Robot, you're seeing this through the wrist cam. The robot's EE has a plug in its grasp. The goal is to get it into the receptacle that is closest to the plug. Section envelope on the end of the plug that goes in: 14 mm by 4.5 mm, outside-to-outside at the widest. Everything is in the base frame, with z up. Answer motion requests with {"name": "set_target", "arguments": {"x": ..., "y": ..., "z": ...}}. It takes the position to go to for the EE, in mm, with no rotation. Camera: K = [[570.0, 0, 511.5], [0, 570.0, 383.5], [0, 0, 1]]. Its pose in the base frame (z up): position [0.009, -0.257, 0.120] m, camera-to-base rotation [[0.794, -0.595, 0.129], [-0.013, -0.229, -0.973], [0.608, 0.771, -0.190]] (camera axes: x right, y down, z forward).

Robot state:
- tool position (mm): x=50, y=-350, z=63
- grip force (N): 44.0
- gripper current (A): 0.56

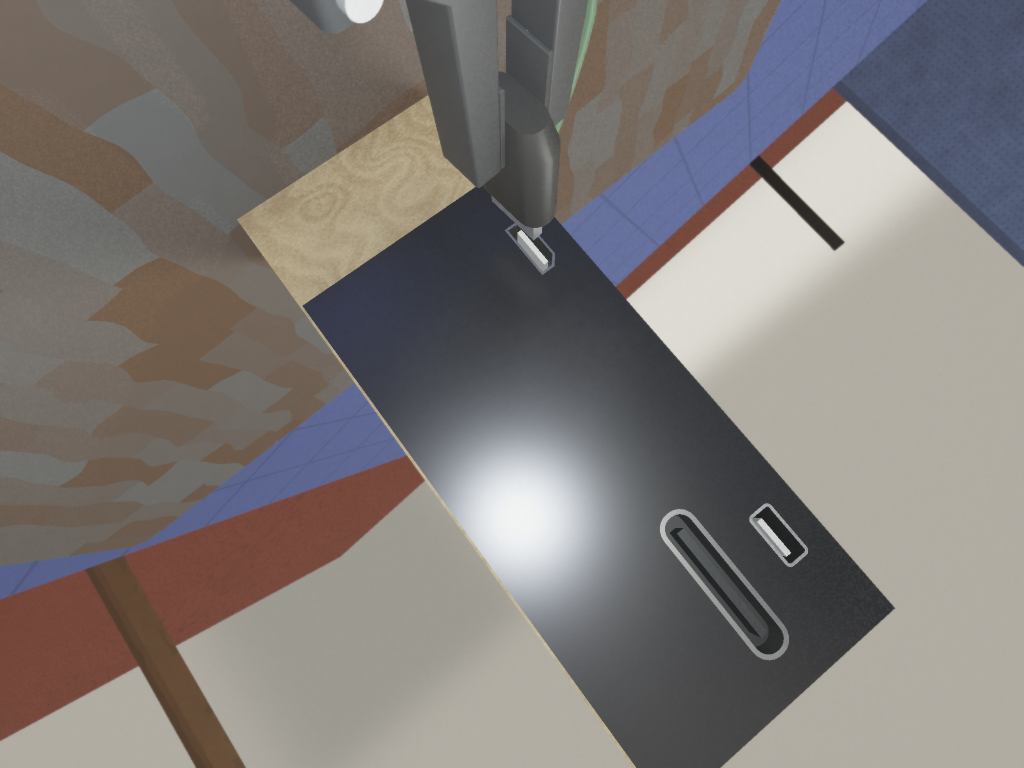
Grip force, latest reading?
44.0 N

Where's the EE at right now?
x=50, y=-350, z=63

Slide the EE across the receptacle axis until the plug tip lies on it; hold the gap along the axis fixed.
{"name": "set_target", "arguments": {"x": 52, "y": -350, "z": 66}}
